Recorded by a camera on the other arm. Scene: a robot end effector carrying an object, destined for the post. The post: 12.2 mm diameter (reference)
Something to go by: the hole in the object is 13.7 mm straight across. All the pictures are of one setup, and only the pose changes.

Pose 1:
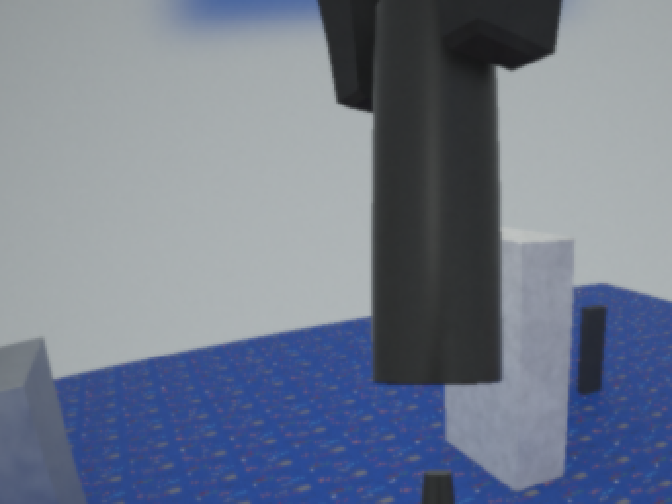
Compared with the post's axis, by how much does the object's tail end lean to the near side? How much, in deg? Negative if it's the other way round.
0

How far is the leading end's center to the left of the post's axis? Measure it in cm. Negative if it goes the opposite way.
0.00
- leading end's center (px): [437, 381]

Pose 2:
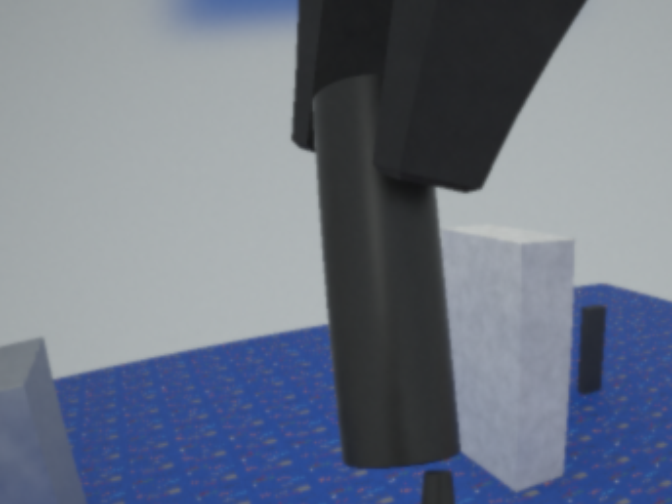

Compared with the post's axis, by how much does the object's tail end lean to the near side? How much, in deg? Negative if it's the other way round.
-1

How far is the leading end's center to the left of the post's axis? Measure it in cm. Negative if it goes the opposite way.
+0.47
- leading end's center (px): [402, 457]

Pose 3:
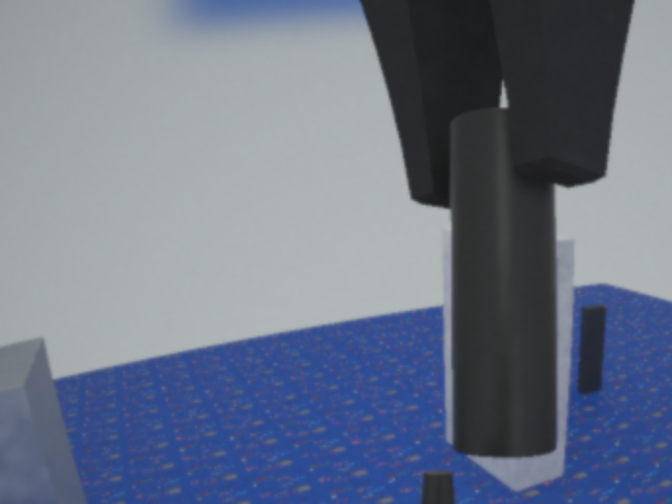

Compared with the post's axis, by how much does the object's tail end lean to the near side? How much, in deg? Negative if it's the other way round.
0

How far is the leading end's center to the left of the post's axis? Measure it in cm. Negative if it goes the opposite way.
-0.94
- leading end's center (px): [504, 449]
